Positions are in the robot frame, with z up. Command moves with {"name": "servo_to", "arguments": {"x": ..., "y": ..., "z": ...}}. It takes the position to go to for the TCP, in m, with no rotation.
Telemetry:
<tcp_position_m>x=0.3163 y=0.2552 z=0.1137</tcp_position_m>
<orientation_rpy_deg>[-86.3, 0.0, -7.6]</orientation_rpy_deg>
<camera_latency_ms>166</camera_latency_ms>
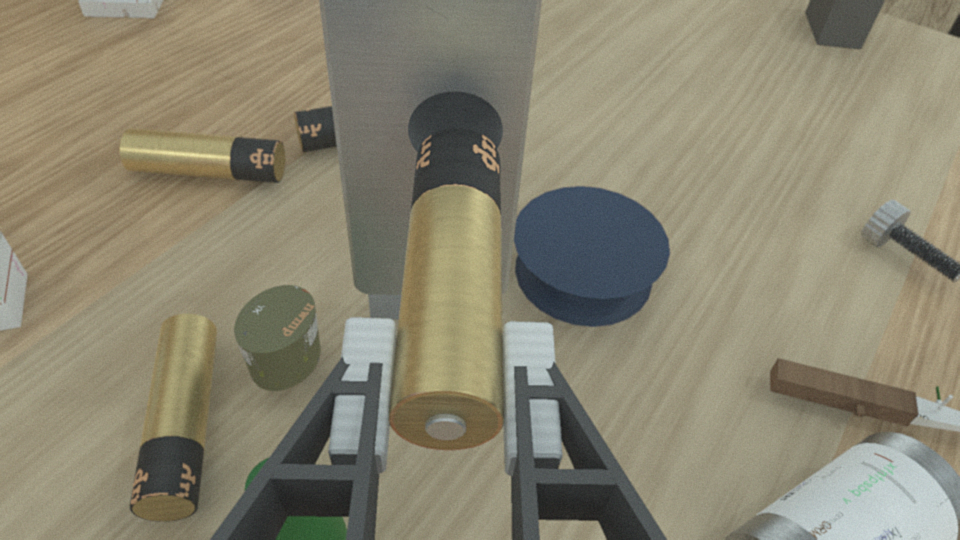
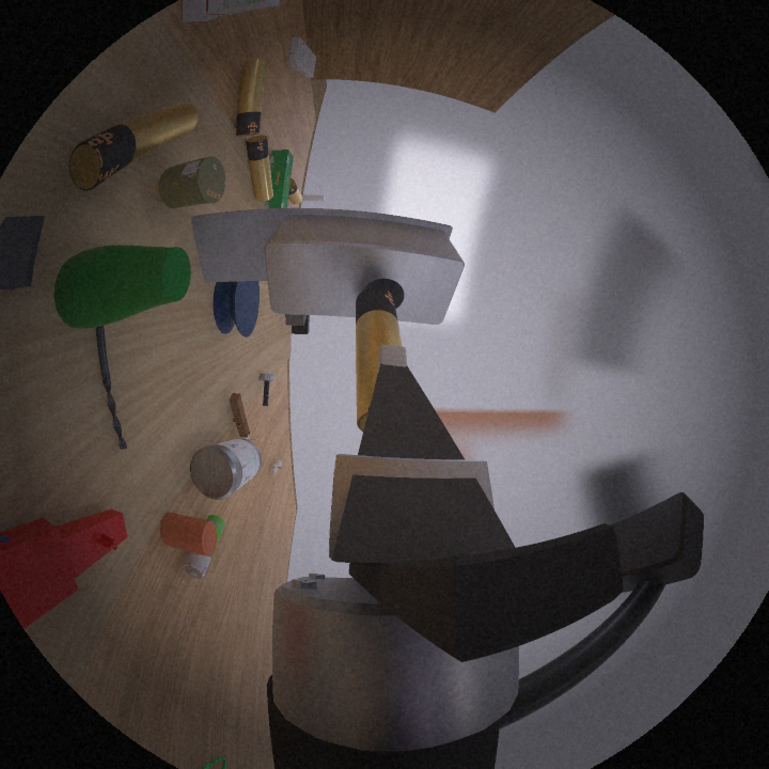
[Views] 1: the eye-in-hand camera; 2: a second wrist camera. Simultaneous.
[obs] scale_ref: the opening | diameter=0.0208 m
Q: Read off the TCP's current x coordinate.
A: 0.3163 m
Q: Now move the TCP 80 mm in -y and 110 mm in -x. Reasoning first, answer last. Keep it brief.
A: Now at x=0.3163 y=0.2552 z=0.1137
Move by x=-0.1100 y=-0.0800 z=0.0000
x: 0.3163 - 0.1100 = 0.2063
y: 0.2552 - 0.0800 = 0.1752
z: 0.1137 + 0.0000 = 0.1137
=> {"name": "servo_to", "arguments": {"x": 0.2063, "y": 0.1752, "z": 0.1137}}
